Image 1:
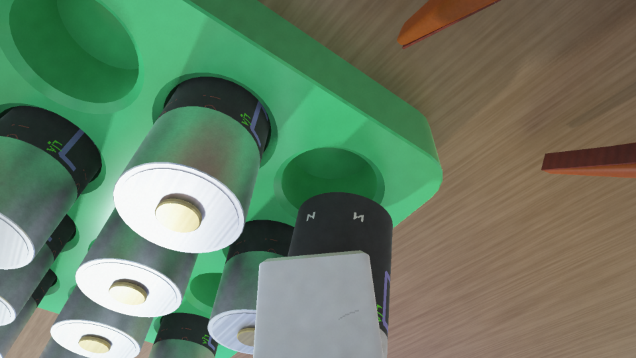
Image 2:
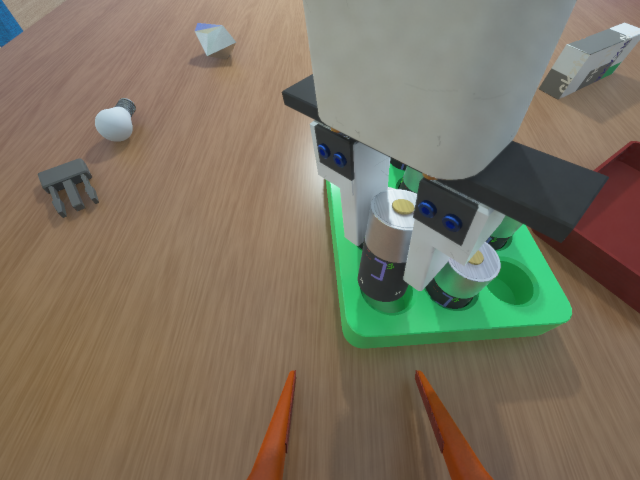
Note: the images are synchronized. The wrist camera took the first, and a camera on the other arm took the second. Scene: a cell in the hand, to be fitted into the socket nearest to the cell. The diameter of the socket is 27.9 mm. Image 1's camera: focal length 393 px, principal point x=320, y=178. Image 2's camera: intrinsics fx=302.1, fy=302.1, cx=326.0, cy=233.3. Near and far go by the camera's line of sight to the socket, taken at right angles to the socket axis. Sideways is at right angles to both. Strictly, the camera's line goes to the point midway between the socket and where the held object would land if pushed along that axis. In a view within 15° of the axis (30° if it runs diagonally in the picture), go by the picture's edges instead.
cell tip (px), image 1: x=344, y=221
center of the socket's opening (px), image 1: x=328, y=190
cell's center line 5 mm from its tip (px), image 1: x=342, y=236
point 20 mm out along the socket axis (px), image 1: x=326, y=245
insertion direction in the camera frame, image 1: [0.05, -0.66, 0.75]
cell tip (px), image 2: x=382, y=281
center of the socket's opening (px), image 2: x=388, y=287
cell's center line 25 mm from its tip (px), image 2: x=391, y=249
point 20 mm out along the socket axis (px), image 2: x=397, y=270
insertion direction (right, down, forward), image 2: [-0.04, 0.57, 0.82]
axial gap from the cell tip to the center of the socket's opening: 9.0 mm
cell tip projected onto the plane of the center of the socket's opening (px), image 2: x=379, y=288
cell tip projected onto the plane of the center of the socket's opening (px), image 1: x=344, y=198

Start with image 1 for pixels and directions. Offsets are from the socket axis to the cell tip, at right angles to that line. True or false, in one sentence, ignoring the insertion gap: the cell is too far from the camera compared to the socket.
True, it is too far from the camera.

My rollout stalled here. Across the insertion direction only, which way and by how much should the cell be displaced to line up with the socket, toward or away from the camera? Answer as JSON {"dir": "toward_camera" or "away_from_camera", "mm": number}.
{"dir": "toward_camera", "mm": 2.9}

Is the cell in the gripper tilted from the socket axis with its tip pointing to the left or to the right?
right

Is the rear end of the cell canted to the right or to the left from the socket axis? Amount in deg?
6° left

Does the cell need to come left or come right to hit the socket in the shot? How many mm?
Left, 4.6 mm

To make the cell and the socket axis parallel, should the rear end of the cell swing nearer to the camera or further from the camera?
nearer
